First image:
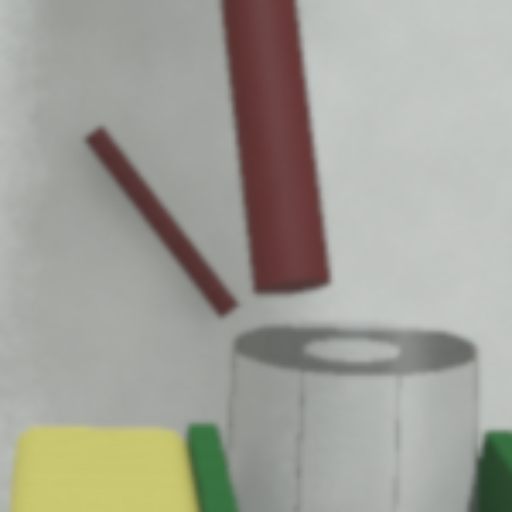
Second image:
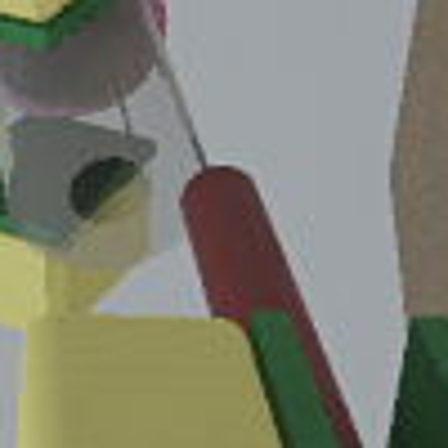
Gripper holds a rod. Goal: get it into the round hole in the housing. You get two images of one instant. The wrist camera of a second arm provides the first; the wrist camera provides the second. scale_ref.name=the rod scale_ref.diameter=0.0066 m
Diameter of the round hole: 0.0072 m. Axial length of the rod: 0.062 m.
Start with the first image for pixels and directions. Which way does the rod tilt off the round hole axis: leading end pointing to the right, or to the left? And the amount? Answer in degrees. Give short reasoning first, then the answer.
Leading end at (292, 287)
20 mm back along its center line: (265, 64)
If it were straight, that would be at (303, 71)
The difference has a component of 36.9 px to the left
At about 11.6 px/mm, that's 36.9 / 11.6 = 3.2 mm
Its rear end leans asin(3.2 / 20) = 9° that way, so its leading end points to the right
Answer: Right, 9°
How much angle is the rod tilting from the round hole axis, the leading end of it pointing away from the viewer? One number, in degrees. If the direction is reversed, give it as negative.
6
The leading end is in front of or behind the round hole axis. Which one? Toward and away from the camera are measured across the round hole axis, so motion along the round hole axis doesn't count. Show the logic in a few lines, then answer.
The first image: leading end at (292, 287), round hole at (351, 350)
The second image: leading end at (219, 200), round hole at (108, 191)
Let g be the gap along the axis, d the offset away from the first image's camera, and s the offset to the right in the first image
s ≈ -4.8 mm
In the first image it looks 5.2 mm out along the axis: 0.97 g - 0.23 d - 0.01 s = 5.2
In the second image it looks 8.7 mm across the axis (right is positive): 0.91 d - 0.42 s = 8.7
Solving: g = 7.1 mm, d = 7.3 mm
Answer: Behind
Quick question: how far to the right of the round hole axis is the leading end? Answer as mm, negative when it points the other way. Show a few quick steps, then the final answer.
Leading end at (292, 287), round hole at (351, 350)
Gap along the axis ≈ 7.1 mm
Pushed straight in, it lands at (288, 368)
Its miss has a component of 62.6 px to the left
Scale that way ≈ 12.91 px/mm
Offset = 62.6 / 12.91 = 4.8 mm
Answer: -4.8
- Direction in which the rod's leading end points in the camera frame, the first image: [0.08, 0.99, -0.14]
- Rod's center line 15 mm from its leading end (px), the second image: (249, 287)
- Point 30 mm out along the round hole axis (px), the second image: (169, 430)
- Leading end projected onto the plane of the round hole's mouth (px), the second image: (202, 154)
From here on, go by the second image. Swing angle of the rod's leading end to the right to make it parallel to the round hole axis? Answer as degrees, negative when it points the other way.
-1
